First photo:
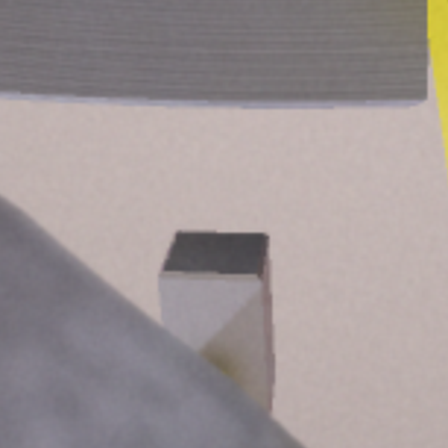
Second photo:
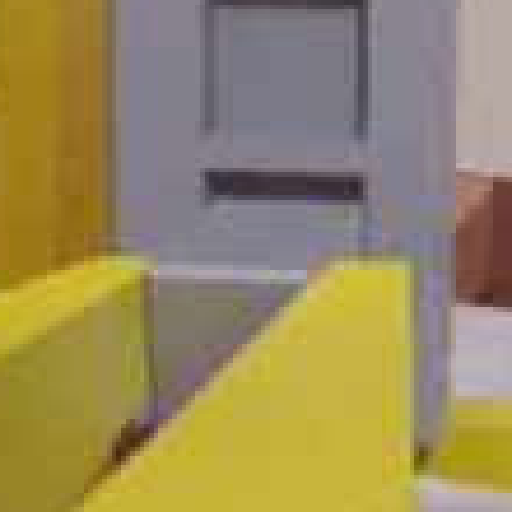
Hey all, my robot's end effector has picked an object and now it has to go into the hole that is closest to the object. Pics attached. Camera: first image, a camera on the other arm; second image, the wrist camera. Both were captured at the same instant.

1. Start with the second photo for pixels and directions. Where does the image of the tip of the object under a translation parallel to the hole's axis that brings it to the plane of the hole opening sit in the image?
x=334, y=214
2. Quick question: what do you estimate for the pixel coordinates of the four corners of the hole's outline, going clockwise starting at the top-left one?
x=202, y=168, x=365, y=175, x=365, y=336, x=205, y=327
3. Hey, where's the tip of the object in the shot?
x=292, y=270
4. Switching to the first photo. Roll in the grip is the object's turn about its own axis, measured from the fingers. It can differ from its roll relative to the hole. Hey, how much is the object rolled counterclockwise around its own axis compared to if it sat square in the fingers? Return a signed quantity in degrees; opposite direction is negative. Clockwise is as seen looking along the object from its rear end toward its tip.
-1
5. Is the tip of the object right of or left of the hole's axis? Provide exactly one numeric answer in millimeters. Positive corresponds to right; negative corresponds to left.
-6.3
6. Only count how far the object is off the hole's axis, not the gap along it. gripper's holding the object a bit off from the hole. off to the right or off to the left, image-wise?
to the left
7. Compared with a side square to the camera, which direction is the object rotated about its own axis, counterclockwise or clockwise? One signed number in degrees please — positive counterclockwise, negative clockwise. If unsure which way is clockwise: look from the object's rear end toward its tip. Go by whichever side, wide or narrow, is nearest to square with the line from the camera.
9
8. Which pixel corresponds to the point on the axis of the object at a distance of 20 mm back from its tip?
x=222, y=353
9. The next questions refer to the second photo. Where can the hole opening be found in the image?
x=283, y=253
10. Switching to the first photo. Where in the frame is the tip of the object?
x=215, y=251
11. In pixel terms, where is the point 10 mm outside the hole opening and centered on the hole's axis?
x=248, y=128
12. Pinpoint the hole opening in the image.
x=246, y=69
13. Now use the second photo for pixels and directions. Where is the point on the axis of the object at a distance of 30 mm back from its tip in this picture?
x=232, y=354
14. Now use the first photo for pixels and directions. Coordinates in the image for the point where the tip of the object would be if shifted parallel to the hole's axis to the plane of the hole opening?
x=206, y=81
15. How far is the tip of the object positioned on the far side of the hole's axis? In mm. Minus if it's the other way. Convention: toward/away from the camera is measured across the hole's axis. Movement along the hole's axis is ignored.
-6.0
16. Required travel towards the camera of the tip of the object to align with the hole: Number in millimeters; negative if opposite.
-6.0
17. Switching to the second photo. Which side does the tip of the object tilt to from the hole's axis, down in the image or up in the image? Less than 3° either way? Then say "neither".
neither
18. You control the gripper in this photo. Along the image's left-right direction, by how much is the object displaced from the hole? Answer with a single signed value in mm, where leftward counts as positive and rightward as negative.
-6.9 mm
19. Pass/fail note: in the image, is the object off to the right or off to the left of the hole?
Off to the right
